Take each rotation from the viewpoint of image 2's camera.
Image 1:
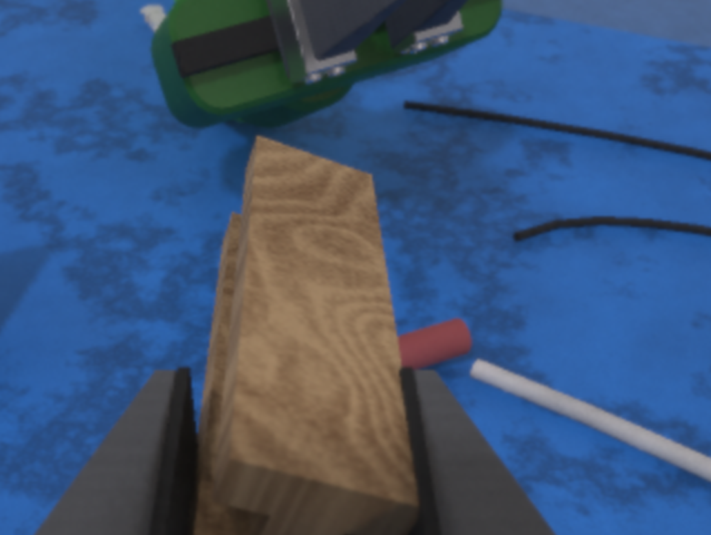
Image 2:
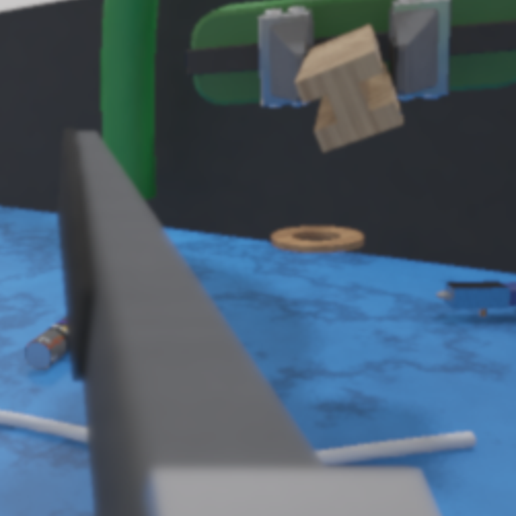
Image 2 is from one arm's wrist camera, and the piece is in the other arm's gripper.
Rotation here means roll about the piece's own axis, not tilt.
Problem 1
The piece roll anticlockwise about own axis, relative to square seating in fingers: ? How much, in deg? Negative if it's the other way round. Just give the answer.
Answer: 19
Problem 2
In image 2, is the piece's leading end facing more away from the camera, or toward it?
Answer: toward
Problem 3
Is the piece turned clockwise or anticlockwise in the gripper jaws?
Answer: anticlockwise
